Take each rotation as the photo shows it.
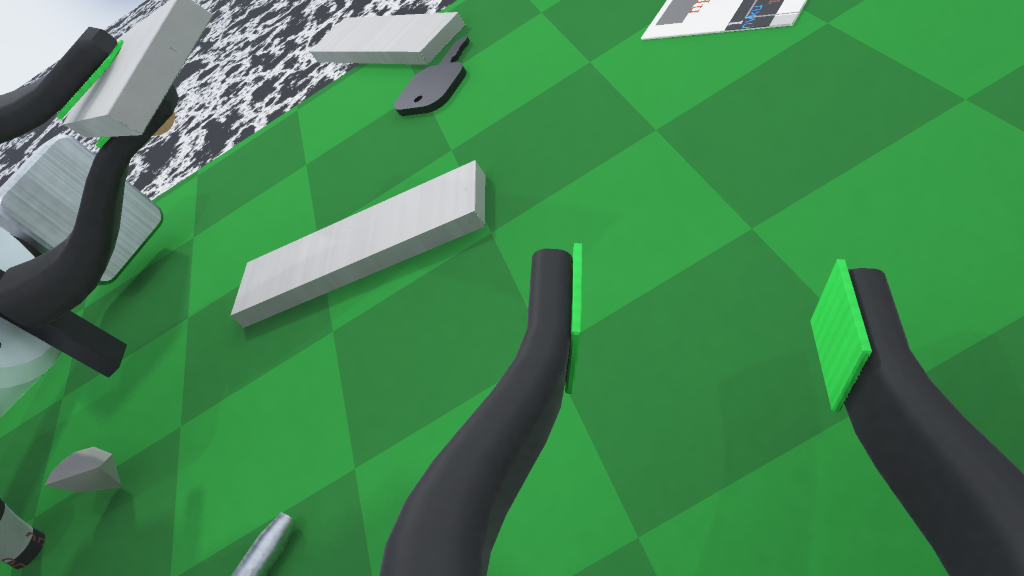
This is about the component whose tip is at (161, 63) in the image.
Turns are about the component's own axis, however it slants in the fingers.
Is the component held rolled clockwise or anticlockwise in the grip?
anticlockwise
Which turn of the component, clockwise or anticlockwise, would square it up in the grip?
clockwise
